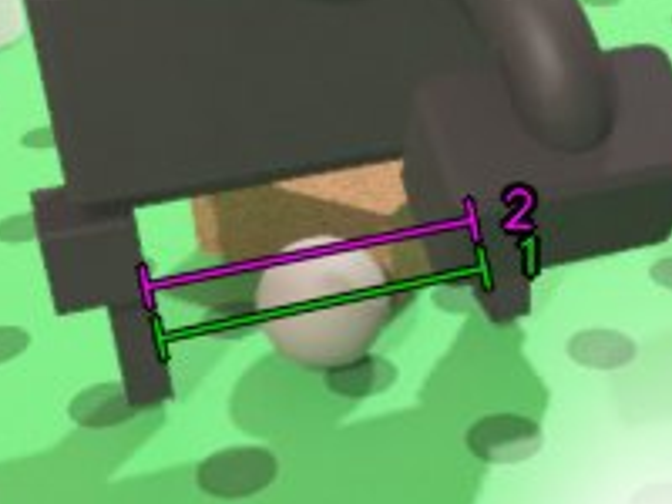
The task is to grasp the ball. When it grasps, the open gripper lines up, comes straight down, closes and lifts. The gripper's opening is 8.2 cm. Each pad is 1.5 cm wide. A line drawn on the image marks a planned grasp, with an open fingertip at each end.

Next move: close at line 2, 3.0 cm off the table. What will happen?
It slips out of the fingers as they lift.
